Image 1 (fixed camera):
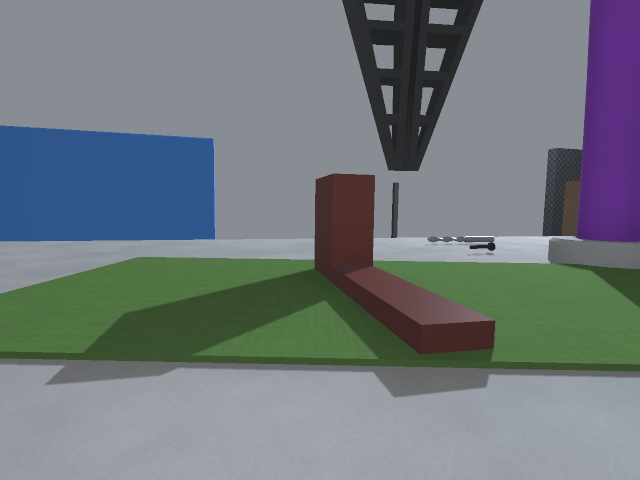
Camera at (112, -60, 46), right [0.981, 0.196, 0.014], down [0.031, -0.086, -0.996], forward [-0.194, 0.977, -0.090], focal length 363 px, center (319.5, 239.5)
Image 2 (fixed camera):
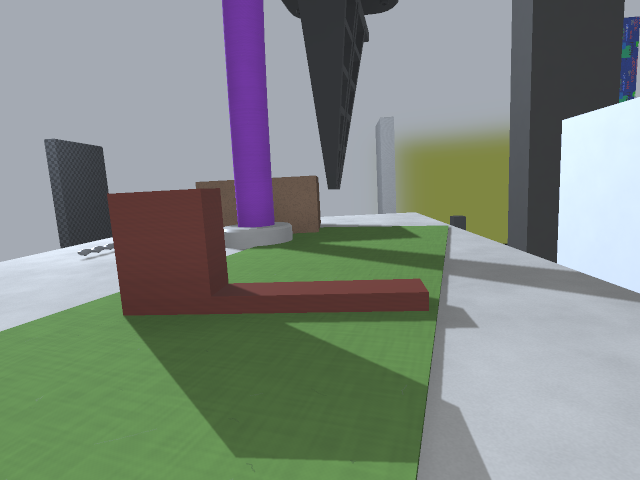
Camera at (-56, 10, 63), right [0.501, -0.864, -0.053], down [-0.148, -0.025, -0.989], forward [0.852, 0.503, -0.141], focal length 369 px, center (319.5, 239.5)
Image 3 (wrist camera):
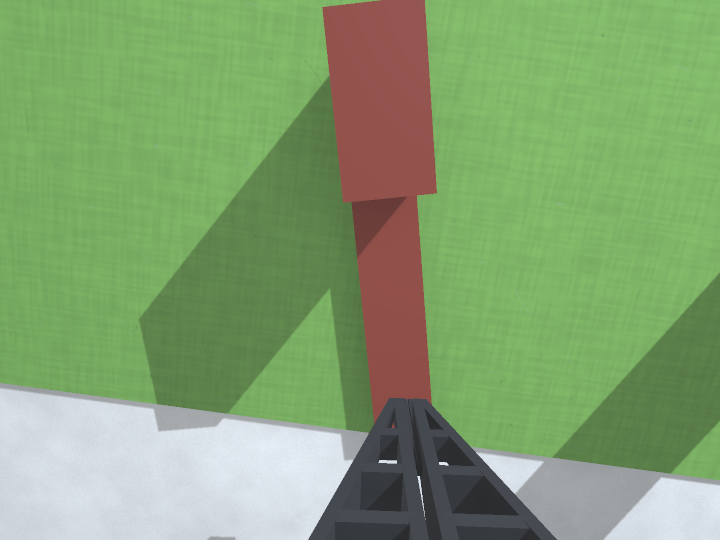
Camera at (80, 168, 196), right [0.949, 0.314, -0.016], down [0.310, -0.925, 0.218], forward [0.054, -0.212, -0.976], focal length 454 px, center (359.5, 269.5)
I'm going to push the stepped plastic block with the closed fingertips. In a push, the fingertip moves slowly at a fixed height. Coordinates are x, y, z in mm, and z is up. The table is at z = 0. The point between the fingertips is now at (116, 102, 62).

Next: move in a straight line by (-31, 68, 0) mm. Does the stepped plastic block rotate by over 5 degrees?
No.

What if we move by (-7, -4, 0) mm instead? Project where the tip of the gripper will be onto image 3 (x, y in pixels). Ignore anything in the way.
(383, 409)
